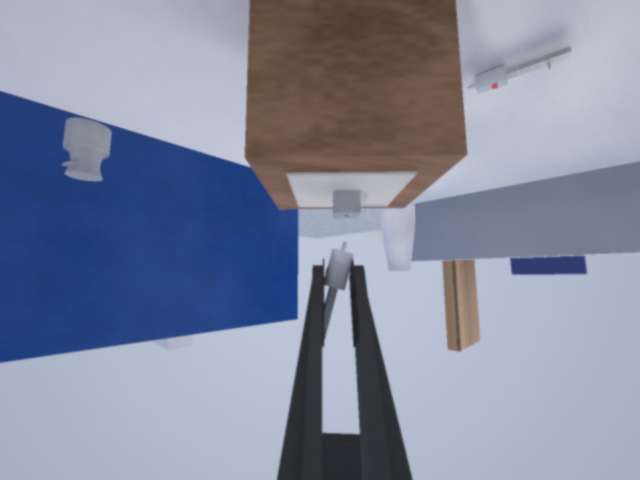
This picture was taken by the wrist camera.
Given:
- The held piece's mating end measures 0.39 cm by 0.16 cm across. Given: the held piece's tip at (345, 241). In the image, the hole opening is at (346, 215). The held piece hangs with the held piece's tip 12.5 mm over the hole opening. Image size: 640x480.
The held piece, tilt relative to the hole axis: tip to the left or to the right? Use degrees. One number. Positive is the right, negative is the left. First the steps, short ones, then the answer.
Tip at (345, 241)
30 mm back along its center line: (329, 301)
If it were straight, that would be at (346, 304)
The difference has a component of 16.6 px to the left
At about 2.09 px/mm, that's 16.6 / 2.09 = 7.9 mm
Its rear end leans asin(7.9 / 30) = 15° that way, so its tip points to the right
=> 15
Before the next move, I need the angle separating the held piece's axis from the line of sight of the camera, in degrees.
83
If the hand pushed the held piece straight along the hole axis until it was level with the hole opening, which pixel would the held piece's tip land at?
(345, 217)
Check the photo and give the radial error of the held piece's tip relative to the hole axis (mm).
3.2
